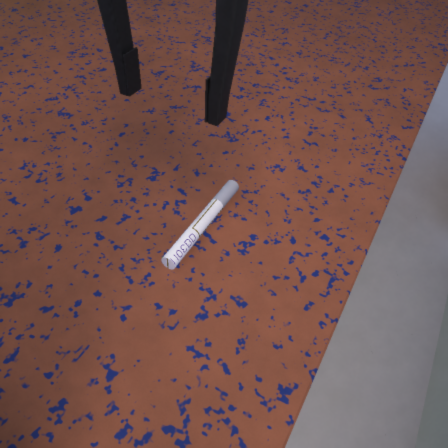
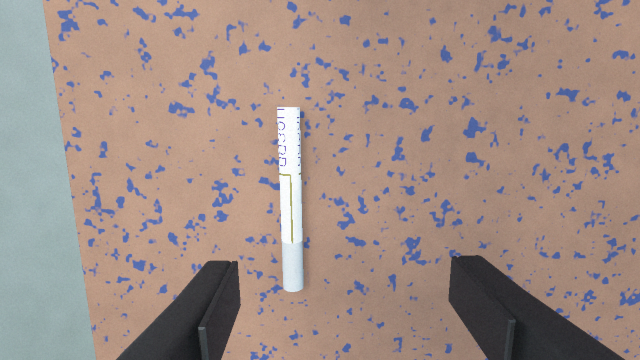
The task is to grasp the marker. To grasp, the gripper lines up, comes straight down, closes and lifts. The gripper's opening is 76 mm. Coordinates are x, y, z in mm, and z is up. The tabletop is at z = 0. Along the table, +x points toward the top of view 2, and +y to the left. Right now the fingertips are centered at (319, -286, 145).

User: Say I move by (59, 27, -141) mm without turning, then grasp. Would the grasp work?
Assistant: Yes.

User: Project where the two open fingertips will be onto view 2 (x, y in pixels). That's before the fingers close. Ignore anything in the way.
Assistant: (238, 108) and (343, 107)

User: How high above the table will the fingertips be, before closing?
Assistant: 5 mm

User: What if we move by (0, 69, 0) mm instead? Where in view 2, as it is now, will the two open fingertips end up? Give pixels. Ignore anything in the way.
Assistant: (45, 284) and (258, 280)

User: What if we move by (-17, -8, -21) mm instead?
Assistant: (270, 293) and (445, 289)
